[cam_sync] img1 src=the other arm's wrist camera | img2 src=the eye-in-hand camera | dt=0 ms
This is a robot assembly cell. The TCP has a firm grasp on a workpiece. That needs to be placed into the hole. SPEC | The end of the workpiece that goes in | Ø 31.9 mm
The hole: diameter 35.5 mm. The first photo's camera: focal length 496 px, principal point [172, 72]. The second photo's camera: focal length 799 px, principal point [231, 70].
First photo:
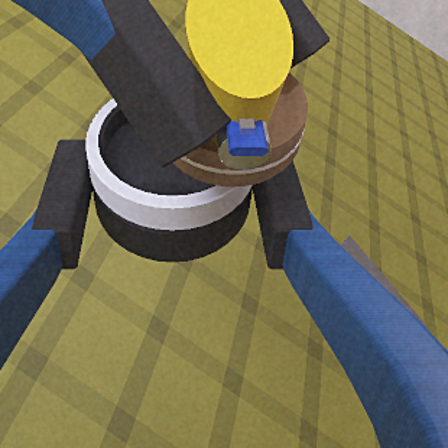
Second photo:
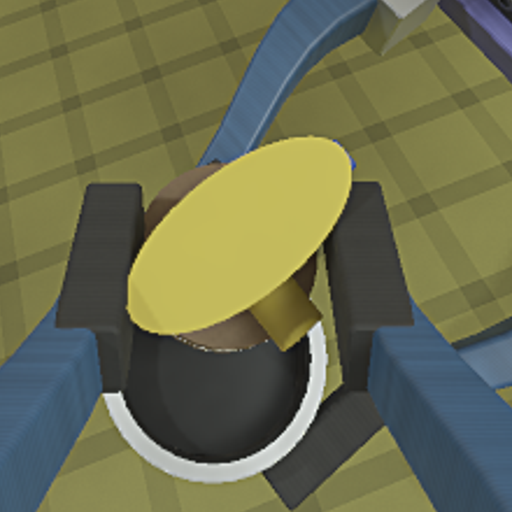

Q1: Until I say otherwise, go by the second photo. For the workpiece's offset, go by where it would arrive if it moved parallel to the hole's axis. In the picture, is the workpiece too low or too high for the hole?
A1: It's too high in the picture.
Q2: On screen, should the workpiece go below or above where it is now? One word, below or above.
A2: below
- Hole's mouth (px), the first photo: [172, 135]
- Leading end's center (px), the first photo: [227, 131]
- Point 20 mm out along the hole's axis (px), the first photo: [172, 73]
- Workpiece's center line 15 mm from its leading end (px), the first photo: [231, 80]
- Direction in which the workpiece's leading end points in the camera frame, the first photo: [0.01, 0.77, 0.63]
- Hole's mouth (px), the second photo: [215, 354]
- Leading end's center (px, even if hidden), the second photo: [220, 262]
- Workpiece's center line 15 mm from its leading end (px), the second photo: [231, 247]
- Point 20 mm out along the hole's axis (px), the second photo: [228, 347]
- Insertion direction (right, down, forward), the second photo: [-0.13, 0.39, 0.91]
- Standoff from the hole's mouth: 10.9 mm
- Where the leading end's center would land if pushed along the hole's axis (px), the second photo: [214, 271]
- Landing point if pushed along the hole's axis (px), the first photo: [224, 164]
